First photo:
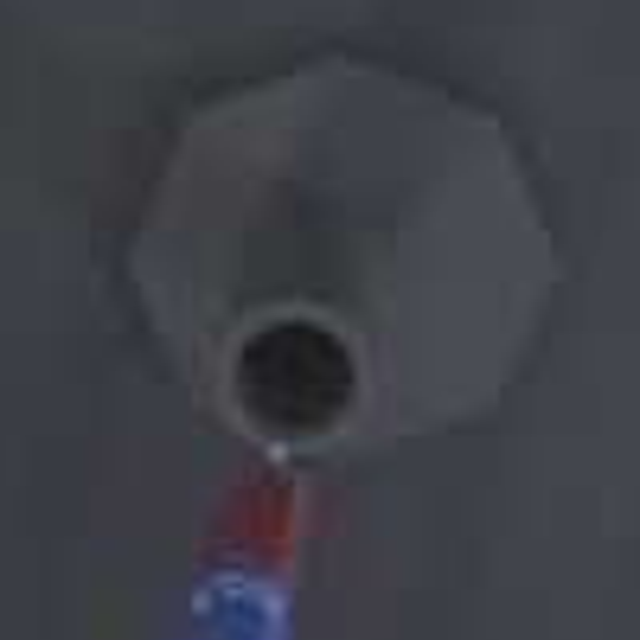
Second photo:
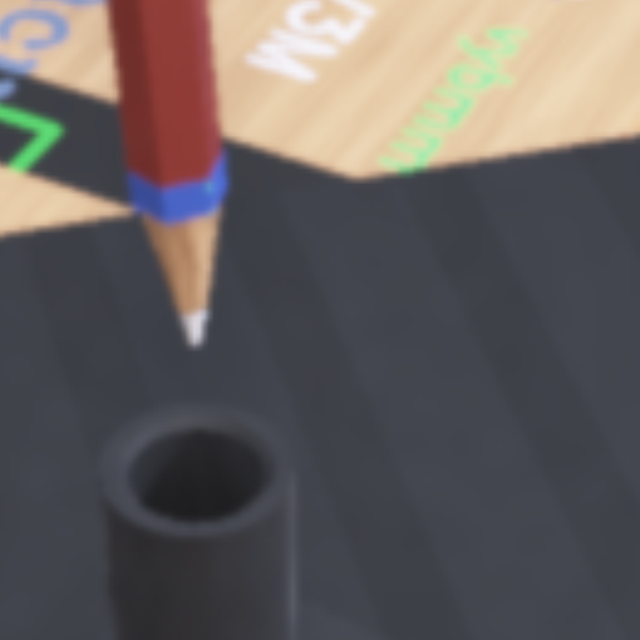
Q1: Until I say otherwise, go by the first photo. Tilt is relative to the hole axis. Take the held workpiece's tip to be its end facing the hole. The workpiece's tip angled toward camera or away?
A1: away
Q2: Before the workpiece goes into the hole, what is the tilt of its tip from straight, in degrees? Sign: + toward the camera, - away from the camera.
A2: -3°
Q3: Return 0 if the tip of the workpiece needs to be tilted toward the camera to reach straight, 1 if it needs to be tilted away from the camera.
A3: 0
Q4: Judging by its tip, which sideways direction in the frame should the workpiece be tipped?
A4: Left
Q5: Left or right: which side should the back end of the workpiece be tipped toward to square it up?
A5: Right
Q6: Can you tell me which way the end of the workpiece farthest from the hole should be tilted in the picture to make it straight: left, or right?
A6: Right
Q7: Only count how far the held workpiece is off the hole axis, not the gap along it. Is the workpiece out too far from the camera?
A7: Yes
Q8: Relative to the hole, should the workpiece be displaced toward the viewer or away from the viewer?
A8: Toward the viewer
